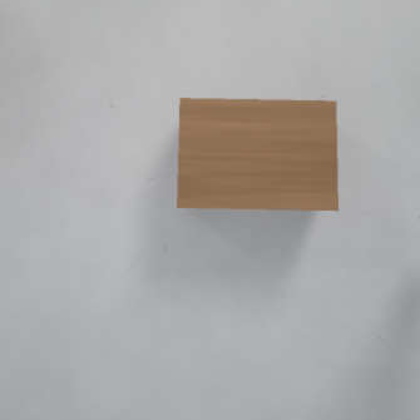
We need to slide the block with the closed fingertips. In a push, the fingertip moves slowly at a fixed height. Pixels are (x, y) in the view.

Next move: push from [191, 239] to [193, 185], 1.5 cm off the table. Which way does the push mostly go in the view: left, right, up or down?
up

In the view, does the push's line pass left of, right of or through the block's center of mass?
Left of it

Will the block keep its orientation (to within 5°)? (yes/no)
no
